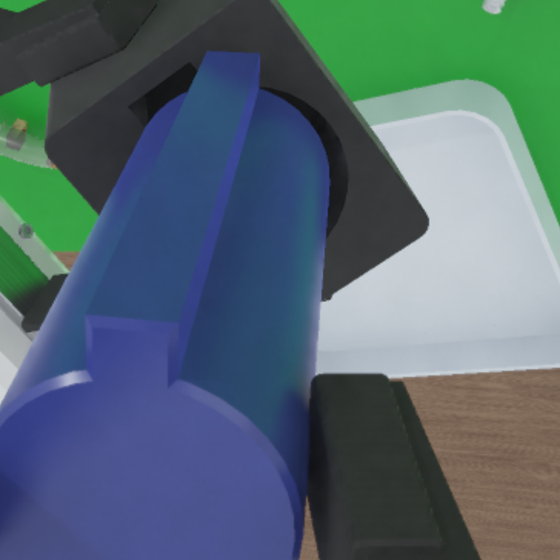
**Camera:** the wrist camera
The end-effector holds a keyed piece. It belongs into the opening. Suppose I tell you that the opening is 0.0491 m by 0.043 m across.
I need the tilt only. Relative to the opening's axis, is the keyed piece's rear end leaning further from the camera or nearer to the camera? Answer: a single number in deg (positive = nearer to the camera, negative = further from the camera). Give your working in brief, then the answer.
Tip at [230, 175]
50 mm back along its center line: [194, 299]
If it were straight, that would be at [268, 308]
The difference has a component of 24.4 px nearer to the camera
At about 5.63 px/mm, that's 24.4 / 5.63 = 4.3 mm
Its rear end leans asin(4.3 / 50) = 5° that way, so its tip points further from the camera
Answer: 5
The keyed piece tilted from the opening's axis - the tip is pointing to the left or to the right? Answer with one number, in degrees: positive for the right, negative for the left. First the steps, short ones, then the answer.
Tip at [230, 175]
50 mm back along its center line: [194, 299]
If it were straight, that would be at [268, 308]
The difference has a component of 68.0 px to the left
At about 6.53 px/mm, that's 68.0 / 6.53 = 10.4 mm
Its rear end leans asin(10.4 / 50) = 12° that way, so its tip points to the right
Answer: 12
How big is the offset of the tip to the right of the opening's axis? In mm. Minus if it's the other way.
-1.3
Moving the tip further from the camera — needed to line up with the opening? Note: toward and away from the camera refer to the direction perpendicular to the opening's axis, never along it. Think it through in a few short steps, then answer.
Tip at [230, 175], opening at [241, 187]
Gap along the axis ≈ 4.2 mm
Pushed straight in, it lands at [228, 166]
Its miss has a component of 23.4 px nearer to the camera
Scale that way ≈ 4.56 px/mm
Offset = 23.4 / 4.56 = 5.1 mm
Answer: yes
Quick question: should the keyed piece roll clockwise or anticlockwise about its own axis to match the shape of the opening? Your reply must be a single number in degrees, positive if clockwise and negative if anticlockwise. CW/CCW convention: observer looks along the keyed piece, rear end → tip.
-37
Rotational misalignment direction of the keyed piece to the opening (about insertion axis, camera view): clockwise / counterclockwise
clockwise
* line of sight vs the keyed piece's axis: 23 degrees
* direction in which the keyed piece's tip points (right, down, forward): [0.19, -0.37, 0.91]
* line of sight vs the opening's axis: 26 degrees
